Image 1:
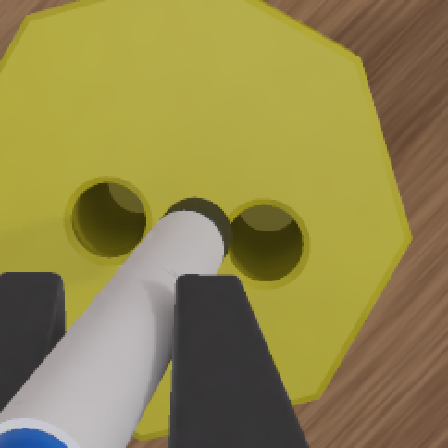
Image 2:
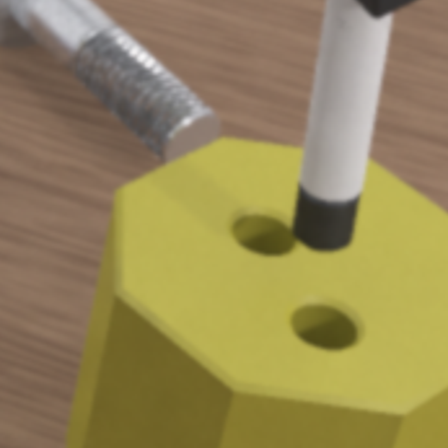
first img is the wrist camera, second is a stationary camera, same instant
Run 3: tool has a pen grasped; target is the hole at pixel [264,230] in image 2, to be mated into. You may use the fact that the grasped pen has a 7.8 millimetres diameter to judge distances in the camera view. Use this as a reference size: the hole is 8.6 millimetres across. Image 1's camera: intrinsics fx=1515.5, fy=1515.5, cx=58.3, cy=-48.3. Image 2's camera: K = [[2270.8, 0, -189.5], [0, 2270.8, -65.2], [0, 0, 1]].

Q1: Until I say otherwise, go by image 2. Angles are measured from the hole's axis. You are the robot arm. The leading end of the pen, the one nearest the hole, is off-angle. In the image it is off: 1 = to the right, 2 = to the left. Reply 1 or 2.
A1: 1
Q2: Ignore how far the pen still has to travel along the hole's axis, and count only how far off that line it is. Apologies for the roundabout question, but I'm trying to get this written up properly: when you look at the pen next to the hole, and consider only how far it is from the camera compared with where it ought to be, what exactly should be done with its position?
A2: Move it farther from the camera
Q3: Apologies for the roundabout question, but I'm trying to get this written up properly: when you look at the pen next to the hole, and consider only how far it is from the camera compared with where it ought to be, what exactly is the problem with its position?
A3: It's too close to the camera
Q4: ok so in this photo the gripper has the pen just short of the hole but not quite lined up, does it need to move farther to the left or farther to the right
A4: farther to the left
